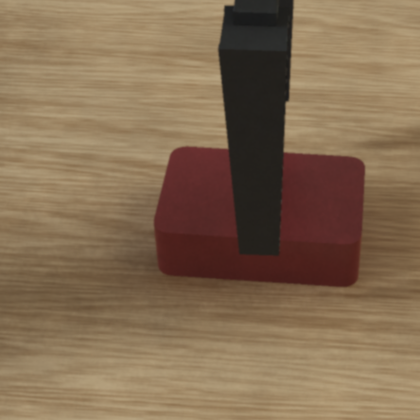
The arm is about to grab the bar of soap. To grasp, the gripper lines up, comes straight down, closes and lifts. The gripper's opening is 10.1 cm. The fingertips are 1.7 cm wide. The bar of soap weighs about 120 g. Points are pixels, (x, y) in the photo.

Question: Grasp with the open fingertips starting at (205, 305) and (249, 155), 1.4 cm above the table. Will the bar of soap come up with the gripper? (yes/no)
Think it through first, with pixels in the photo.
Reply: Way in: clear.
The fingers overlap it by 1.3 cm from their tips.
Width at the pads: 6.1 cm
Once gripped, the pads press on it about 5° from head-on.
Weight: about 120 g
Center of mass: (262, 214), 1.4 cm horizontally from the middle of where it's gripped
The pads can hold that.
Answer: yes
